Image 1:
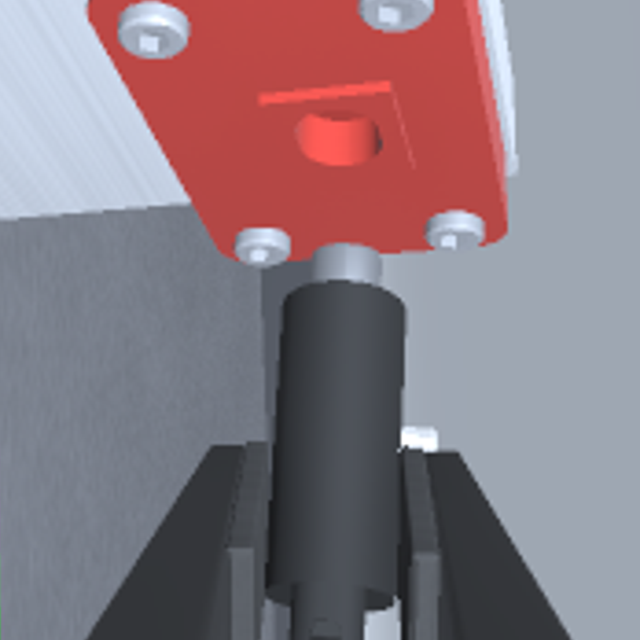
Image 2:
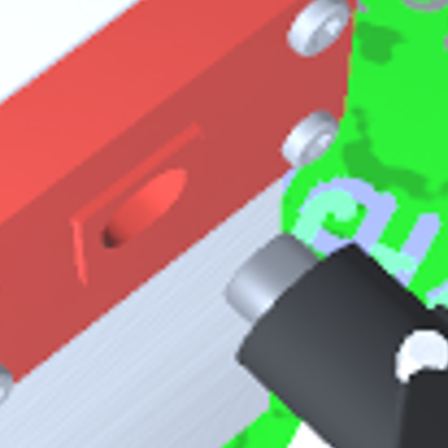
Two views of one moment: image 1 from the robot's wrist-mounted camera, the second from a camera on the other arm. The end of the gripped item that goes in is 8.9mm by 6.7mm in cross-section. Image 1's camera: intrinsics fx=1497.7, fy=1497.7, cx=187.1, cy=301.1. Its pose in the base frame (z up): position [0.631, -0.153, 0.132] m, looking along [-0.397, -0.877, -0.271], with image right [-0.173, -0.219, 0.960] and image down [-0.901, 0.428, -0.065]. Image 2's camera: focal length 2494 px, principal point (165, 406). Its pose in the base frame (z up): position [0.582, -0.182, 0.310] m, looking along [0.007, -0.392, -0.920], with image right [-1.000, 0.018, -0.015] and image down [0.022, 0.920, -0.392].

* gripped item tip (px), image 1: (346, 260)
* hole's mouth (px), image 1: (338, 138)
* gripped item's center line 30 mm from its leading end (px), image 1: (330, 575)
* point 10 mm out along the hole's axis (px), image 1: (337, 230)
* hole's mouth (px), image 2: (143, 208)
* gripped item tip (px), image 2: (256, 264)
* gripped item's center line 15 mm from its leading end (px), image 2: (377, 374)
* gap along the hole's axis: 11.2 mm
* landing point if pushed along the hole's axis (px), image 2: (176, 182)
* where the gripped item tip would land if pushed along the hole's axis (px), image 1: (347, 159)
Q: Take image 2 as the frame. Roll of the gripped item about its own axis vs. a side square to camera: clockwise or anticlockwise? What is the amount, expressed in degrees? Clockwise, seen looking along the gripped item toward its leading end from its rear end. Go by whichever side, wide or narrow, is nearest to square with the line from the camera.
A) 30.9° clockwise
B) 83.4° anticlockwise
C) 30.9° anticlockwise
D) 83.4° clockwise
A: A
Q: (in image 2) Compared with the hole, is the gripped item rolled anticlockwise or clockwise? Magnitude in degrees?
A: clockwise, 11.1°
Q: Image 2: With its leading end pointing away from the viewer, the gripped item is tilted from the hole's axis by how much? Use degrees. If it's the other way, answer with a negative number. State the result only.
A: -4.0
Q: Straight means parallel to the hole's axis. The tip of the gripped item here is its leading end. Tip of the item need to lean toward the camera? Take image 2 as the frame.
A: No
